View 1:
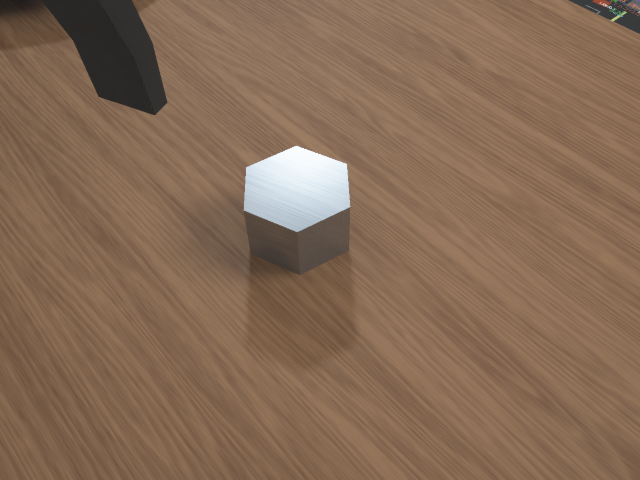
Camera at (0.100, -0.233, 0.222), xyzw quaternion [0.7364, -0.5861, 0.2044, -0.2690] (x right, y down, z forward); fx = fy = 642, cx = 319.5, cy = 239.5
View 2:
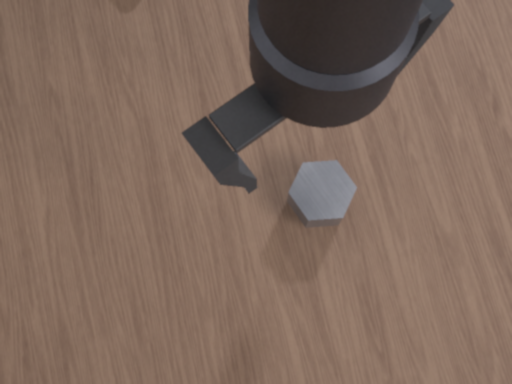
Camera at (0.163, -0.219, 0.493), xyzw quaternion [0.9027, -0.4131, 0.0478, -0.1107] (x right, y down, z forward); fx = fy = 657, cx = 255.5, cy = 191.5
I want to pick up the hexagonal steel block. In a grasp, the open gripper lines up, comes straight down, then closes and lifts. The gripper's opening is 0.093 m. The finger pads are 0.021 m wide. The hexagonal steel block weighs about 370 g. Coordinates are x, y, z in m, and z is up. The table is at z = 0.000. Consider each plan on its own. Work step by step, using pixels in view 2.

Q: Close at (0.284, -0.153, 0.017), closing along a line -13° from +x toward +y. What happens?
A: Open fingertips: (249, 205) and (347, 134)
Their height above the table: 0.017 m
Way in: clear.
The fingers overlap it by 0.012 m from their tips.
They meet a corner or a slope.
That's too steep for friction to hold.
Answer: It slips out as the fingers close.

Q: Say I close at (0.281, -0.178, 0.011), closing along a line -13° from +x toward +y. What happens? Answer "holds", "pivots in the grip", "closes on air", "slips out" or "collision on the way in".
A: Open fingertips: (271, 231) and (369, 160)
Their height above the table: 0.011 m
Way in: clear.
The fingers overlap it by 0.018 m from their tips.
Width at the pads: 0.043 m
Once gripped, the pads press on it head-on.
Weight: about 370 g
Center of mass: (320, 194), 0.000 m horizontally from the middle of where it's gripped
The pads can hold that.
Answer: holds
